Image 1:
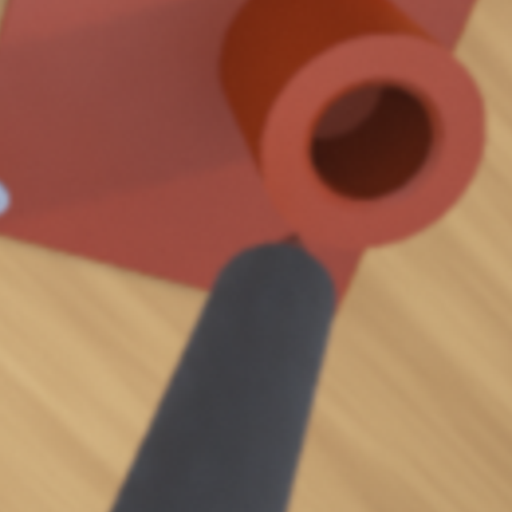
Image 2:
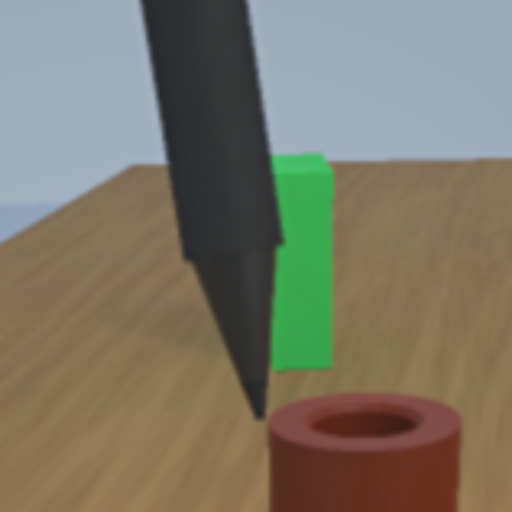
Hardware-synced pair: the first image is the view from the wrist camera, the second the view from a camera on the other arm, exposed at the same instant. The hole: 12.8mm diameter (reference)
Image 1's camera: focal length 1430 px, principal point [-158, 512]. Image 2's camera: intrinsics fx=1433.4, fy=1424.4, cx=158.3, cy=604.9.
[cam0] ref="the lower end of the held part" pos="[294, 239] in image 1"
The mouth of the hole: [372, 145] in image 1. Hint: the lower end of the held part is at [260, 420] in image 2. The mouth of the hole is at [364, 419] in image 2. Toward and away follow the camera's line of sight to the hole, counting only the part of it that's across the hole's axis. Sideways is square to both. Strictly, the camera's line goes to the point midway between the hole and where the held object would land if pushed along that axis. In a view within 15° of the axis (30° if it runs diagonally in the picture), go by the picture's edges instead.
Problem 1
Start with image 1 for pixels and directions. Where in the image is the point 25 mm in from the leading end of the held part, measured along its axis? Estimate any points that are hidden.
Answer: [266, 319]
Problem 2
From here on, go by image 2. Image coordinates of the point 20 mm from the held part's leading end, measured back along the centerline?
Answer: [234, 254]
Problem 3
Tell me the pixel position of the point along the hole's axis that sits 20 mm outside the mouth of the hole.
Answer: [365, 253]
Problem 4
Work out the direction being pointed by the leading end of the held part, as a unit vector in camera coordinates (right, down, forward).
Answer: [0.17, 0.96, 0.21]
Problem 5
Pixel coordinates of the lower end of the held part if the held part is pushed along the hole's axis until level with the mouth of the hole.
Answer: [260, 422]
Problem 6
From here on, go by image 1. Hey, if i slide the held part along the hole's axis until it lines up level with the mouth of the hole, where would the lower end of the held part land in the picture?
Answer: [293, 238]
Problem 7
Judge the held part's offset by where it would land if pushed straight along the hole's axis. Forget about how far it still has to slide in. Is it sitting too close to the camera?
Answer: No
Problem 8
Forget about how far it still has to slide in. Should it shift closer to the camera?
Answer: Yes
